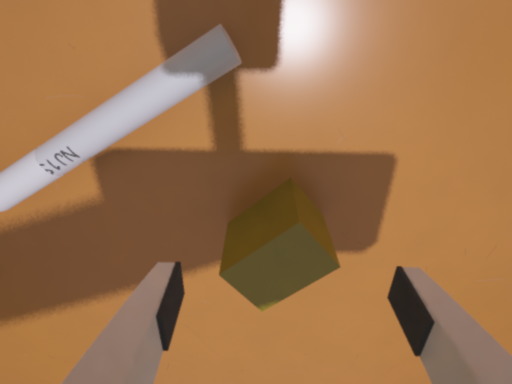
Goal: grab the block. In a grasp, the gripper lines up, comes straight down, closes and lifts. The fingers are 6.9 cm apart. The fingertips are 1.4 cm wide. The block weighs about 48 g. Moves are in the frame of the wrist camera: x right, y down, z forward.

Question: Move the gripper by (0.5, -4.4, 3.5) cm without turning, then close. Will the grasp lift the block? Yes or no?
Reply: No

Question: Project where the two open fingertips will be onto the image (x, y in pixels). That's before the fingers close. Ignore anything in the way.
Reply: (212, 156) and (366, 158)

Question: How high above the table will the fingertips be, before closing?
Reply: 1.3 cm

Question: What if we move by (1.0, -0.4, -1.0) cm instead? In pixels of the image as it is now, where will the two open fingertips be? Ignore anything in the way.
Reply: (209, 274) and (440, 278)

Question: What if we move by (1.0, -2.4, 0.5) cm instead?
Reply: (216, 205) and (414, 209)

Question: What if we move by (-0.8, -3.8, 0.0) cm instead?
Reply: (157, 162) and (365, 166)

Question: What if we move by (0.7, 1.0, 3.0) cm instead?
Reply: (217, 281) and (377, 284)

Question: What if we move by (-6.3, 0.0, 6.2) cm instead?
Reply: (92, 245) and (221, 247)
